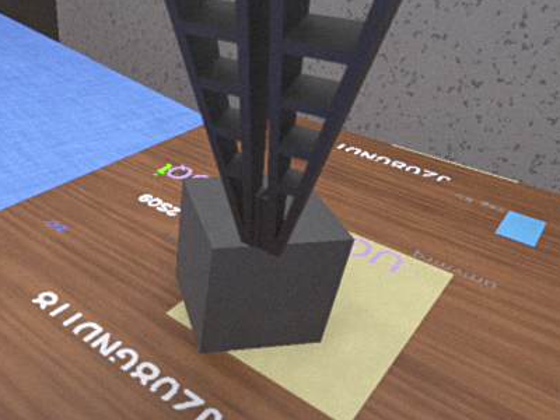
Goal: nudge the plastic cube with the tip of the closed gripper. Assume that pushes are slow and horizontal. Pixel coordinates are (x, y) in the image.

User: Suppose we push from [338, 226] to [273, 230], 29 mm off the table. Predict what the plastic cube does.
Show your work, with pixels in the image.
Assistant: In the image, it goes mostly left.
The center of mass is at [251, 259].
The push's line passes above the center of mass.
Pushing left, above the center of mass, turns it counterclockwise.
Answer: It slides, and turns counterclockwise by about 25° (seen from above).
